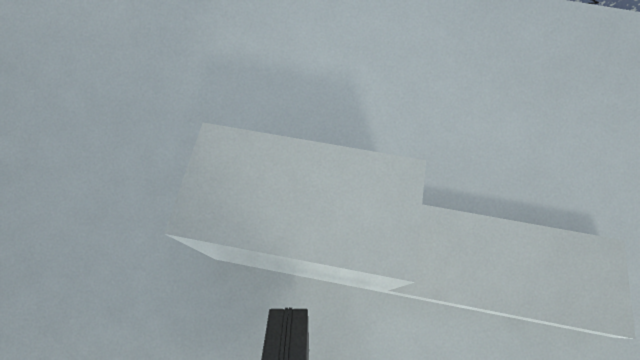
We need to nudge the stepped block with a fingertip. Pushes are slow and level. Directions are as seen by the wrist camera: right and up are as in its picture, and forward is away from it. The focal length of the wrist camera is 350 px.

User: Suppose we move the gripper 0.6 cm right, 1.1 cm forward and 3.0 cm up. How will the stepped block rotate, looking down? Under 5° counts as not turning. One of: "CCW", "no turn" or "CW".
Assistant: CW
